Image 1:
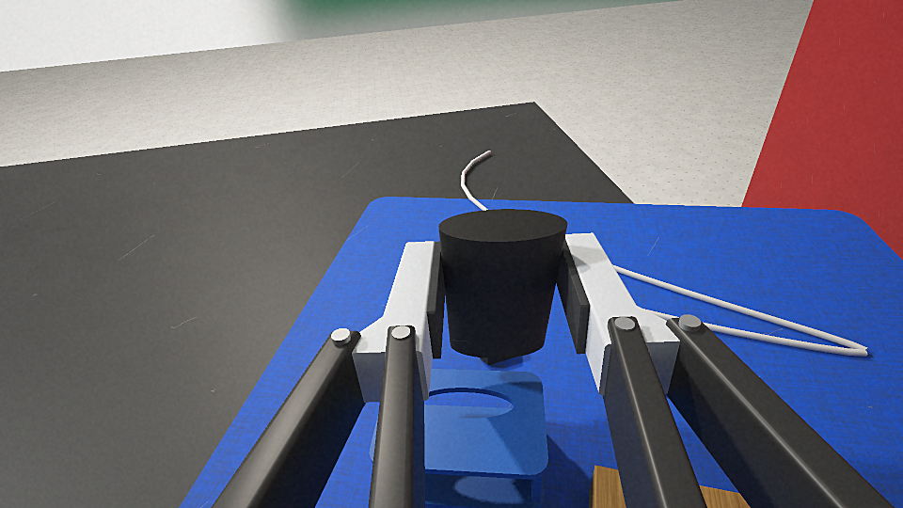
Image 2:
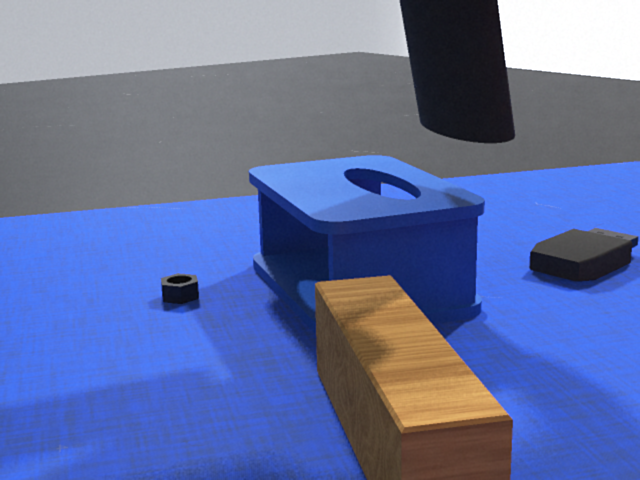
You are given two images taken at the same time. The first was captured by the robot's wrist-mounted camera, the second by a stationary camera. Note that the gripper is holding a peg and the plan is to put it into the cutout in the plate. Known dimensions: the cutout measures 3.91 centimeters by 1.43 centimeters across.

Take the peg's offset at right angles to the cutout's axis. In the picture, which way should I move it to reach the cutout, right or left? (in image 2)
left
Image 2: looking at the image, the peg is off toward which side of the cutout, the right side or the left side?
the right side
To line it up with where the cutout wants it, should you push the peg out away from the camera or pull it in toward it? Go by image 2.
Push out
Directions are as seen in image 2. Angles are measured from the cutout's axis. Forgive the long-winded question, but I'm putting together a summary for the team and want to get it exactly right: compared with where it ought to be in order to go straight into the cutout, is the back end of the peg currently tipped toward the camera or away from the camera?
Toward
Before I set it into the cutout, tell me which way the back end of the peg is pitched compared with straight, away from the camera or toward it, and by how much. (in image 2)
Toward the camera by 7°
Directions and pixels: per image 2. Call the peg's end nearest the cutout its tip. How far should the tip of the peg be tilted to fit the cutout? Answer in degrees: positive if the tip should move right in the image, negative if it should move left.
-10°
